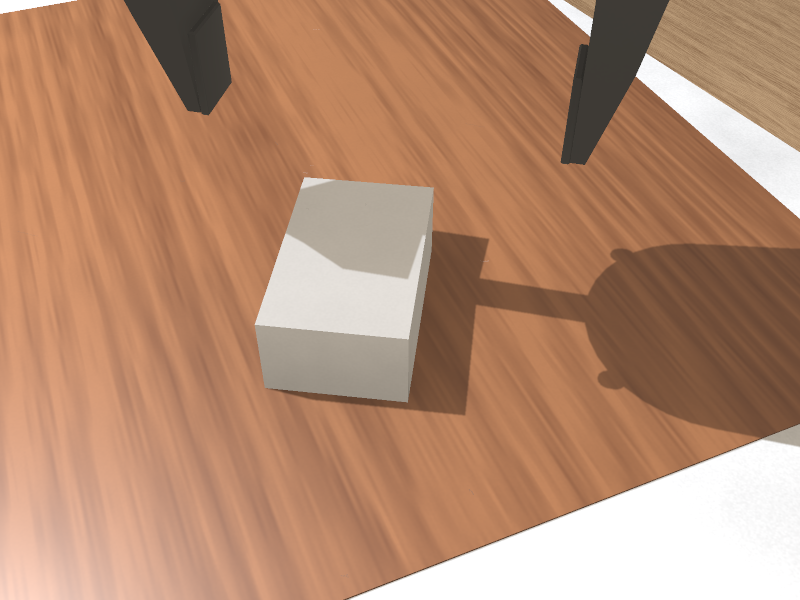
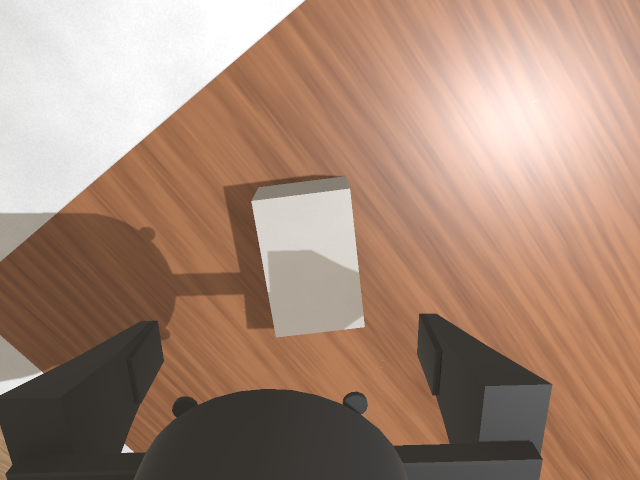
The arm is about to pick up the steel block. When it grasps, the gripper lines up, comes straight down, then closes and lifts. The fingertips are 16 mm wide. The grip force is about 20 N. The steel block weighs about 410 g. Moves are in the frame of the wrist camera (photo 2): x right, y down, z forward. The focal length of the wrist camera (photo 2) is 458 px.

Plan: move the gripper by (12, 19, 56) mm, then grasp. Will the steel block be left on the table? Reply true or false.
true

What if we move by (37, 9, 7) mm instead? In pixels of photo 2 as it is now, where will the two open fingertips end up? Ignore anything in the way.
(274, 363) and (519, 356)

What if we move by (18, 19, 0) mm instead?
(215, 397) and (472, 390)

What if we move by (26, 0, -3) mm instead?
(237, 342) and (498, 335)

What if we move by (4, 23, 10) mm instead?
(182, 398) and (423, 392)

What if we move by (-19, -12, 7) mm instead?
(115, 302) and (360, 296)
